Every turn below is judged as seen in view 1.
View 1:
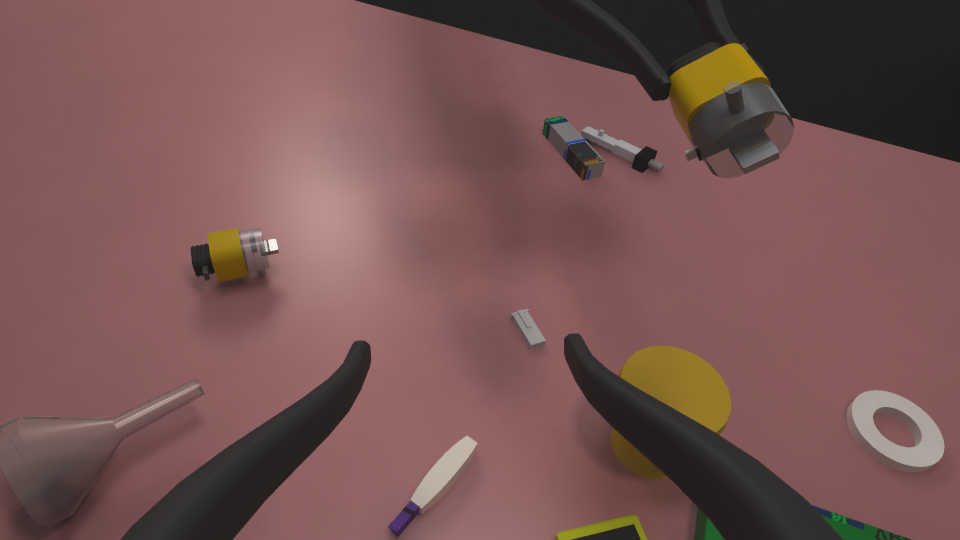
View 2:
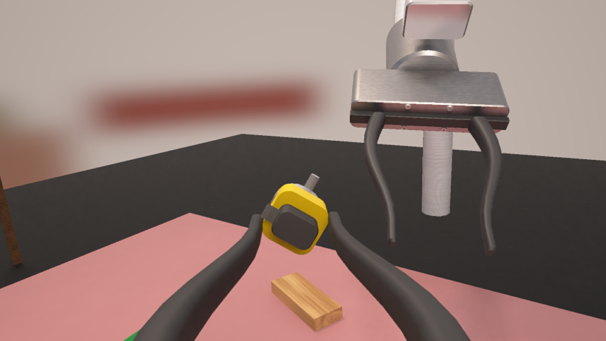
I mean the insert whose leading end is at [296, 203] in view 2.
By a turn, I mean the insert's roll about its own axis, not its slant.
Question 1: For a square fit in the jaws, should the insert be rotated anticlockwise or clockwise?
Clockwise

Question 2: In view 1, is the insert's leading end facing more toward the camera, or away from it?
Toward
